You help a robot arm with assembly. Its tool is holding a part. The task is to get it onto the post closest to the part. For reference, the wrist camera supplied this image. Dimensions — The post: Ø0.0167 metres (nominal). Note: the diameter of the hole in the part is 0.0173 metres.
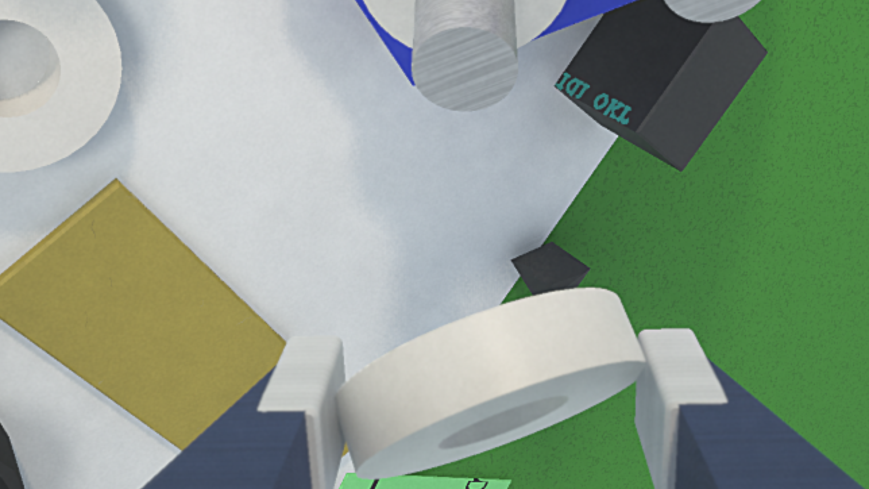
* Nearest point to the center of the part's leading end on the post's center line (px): (465, 332)
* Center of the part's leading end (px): (477, 353)
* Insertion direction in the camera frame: [0.00, -0.76, 0.65]
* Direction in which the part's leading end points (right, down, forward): [-0.34, -0.88, 0.32]
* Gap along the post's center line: 50.2 mm

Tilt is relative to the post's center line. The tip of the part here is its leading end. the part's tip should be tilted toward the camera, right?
no

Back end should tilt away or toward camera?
toward

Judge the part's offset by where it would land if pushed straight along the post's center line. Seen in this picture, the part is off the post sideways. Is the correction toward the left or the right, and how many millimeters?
Toward the left, 1.6 mm

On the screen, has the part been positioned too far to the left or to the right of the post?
It has been positioned too far to the right.
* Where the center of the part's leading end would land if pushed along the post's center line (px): (474, 93)
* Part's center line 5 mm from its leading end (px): (491, 390)

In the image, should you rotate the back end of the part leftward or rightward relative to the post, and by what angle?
Leftward, 19.5°

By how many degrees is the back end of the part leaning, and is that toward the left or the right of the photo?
19.5°, toward the right.
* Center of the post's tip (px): (464, 71)

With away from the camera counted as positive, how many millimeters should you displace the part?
-4.6 mm
